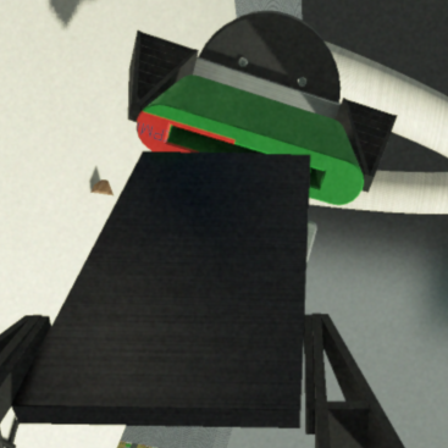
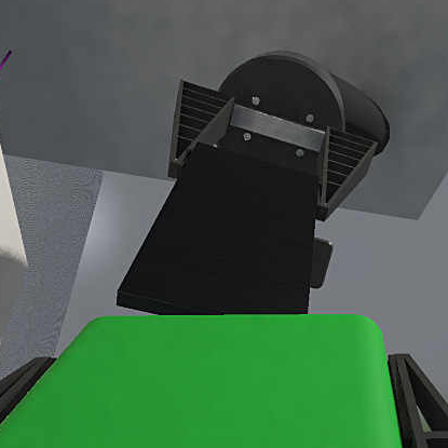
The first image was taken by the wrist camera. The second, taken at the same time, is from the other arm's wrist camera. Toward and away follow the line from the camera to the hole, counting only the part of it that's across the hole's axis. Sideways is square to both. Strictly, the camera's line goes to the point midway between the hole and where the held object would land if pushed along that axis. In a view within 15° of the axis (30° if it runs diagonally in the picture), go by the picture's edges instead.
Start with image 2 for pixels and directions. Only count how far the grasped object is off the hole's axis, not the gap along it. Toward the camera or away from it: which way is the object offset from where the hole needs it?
Away

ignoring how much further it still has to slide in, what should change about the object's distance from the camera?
make it closer

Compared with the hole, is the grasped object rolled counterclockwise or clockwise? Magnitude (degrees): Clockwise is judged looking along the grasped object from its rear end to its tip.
17 deg counterclockwise

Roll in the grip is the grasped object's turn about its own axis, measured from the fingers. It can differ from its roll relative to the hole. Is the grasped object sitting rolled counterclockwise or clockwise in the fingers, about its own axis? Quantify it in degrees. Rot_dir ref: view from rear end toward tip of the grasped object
0 deg

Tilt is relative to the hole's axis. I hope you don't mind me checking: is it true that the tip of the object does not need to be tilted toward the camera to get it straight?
No

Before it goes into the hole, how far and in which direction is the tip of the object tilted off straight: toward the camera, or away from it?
14° away from the camera

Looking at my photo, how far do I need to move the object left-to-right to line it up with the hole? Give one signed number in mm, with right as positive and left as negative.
+5.0 mm
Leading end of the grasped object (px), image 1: (227, 160)
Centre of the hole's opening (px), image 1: (246, 157)
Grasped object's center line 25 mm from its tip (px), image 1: (215, 204)
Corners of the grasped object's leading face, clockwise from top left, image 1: (142, 150), (310, 154), (310, 169), (145, 166)
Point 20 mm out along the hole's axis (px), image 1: (242, 174)
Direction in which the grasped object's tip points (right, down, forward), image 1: [0.00, -0.58, 0.81]
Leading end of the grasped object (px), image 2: (213, 320)
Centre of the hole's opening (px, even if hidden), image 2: (225, 339)
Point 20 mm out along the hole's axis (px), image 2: (238, 304)
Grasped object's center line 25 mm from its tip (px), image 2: (229, 265)
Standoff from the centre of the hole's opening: 10.9 mm
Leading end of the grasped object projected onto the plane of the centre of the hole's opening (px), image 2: (204, 341)
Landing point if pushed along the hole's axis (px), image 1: (230, 151)

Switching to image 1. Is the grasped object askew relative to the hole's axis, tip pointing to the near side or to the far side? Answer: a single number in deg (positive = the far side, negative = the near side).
-14

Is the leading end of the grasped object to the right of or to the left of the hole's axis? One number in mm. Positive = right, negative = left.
-5.5

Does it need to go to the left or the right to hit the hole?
right
